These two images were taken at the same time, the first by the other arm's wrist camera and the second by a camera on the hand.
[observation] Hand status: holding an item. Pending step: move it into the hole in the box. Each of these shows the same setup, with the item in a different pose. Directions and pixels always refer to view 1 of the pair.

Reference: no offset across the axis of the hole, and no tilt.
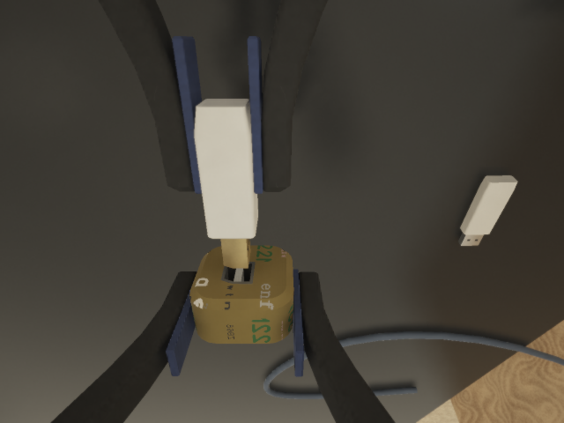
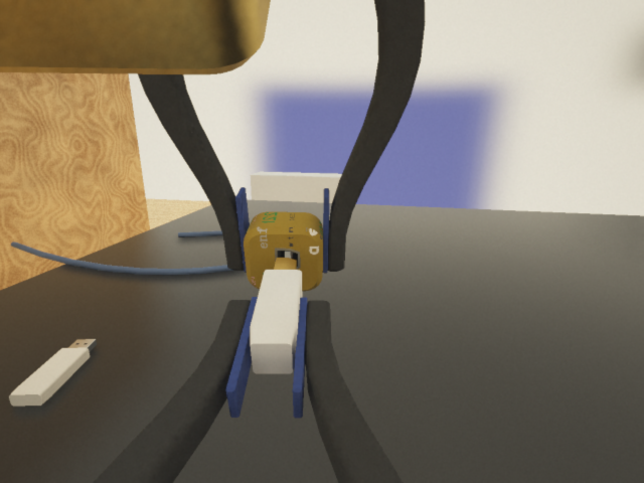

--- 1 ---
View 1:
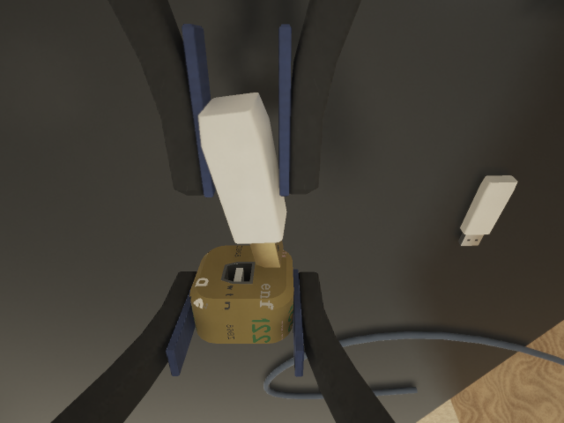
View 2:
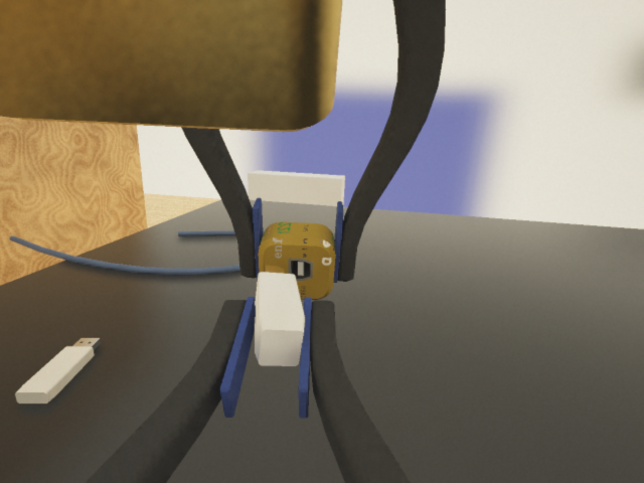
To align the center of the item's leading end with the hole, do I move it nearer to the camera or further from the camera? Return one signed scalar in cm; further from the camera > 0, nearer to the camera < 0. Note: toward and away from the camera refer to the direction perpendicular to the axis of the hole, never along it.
0.28
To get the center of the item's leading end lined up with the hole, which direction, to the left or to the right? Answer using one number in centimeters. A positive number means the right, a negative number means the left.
-0.97
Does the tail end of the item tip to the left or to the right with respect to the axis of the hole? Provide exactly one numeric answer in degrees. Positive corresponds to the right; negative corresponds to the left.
-10

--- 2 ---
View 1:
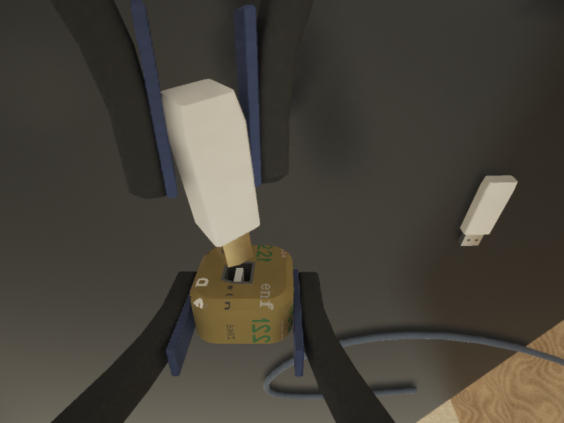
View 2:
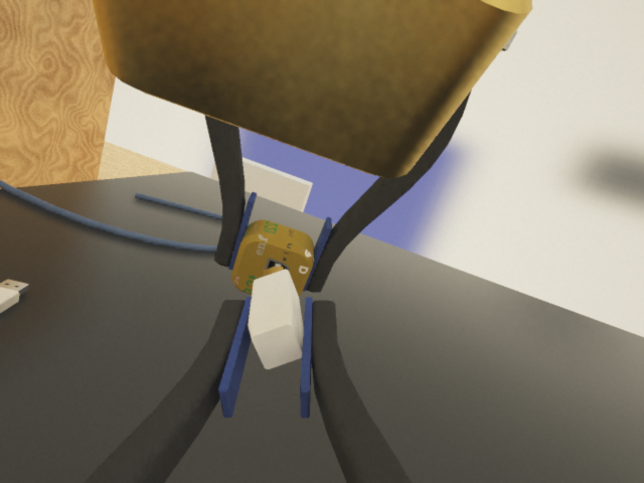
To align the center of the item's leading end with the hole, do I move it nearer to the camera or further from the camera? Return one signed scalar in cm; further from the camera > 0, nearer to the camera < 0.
0.42
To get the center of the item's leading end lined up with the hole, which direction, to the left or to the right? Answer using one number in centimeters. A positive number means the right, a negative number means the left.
0.06
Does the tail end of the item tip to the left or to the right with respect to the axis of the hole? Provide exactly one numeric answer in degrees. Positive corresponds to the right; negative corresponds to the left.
-5

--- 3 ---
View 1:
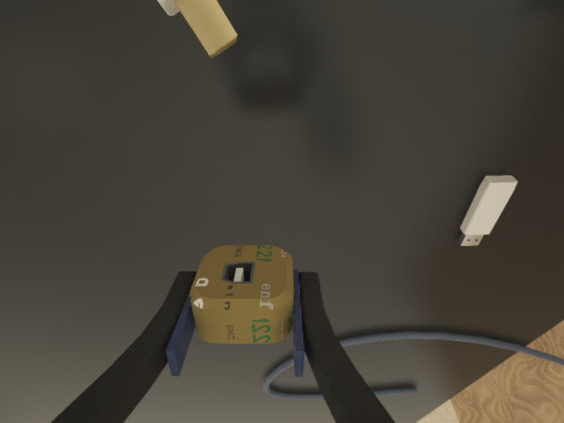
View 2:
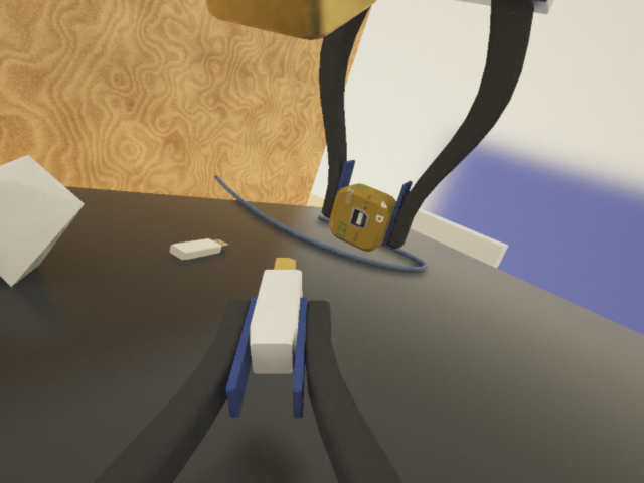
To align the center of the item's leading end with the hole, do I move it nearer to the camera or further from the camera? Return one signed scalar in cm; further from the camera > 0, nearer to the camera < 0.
-0.46
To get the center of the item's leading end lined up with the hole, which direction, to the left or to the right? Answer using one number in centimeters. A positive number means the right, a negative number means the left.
-0.10
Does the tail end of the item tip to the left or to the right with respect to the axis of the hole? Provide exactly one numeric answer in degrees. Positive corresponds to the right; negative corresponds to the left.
-31
